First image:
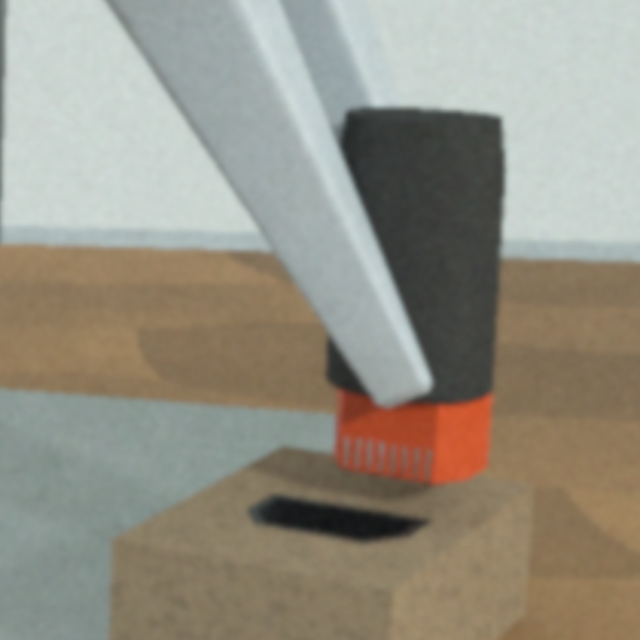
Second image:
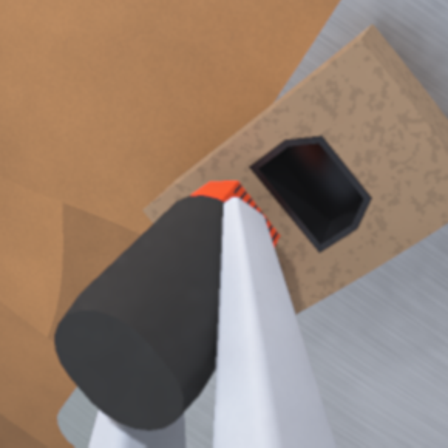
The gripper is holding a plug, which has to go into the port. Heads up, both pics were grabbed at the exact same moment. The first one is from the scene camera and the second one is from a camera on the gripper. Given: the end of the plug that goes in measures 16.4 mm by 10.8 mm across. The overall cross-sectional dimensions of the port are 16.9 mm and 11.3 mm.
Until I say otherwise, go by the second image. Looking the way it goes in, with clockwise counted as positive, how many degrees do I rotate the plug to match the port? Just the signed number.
-2

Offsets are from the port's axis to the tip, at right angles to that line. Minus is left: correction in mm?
12.3 mm

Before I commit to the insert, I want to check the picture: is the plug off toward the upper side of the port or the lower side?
It's off toward the lower side in the picture.

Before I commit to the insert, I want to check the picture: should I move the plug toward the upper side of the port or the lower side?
Move it toward the upper side in the picture.
